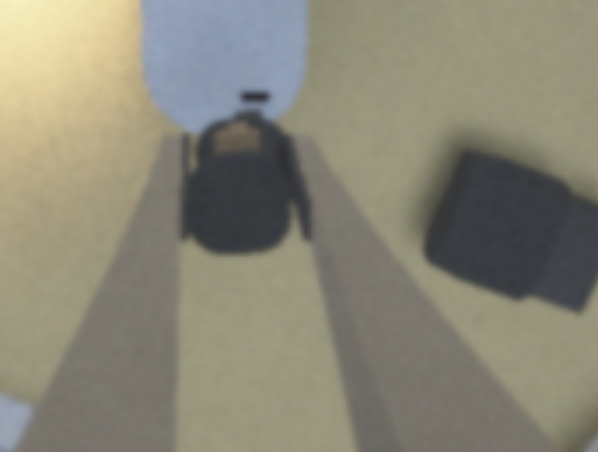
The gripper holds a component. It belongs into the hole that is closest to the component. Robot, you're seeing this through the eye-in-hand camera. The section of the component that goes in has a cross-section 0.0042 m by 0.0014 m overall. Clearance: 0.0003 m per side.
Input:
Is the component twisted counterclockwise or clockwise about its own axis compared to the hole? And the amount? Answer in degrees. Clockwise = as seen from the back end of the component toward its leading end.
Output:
Hard to tell from this view: probably between 18° clockwise and 15° counterclockwise. A closer look or another angle would help.
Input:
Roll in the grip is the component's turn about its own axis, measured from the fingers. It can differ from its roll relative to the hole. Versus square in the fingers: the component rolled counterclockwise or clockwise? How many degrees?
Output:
Unclear from this view: somewhere between 15° clockwise and 18° counterclockwise. I'd look again from closer, or from another side.
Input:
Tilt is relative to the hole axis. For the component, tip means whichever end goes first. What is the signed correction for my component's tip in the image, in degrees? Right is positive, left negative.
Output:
-4°
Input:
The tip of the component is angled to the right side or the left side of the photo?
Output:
It is angled to the right side.
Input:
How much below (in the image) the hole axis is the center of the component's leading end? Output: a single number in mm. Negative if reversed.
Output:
-1
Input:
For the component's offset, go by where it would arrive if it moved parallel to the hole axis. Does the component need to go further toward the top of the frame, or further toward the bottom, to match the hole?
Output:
Further toward the bottom
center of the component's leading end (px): (249, 113)
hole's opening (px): (255, 96)
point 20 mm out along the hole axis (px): (261, 128)
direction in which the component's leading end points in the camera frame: [0.09, -0.21, 0.97]
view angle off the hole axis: 14°
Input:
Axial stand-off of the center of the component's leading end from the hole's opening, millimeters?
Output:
Unclear from nearly end-on: probably 3 to 25 mm. A look from the side would help.
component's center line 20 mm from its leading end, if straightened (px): (255, 150)
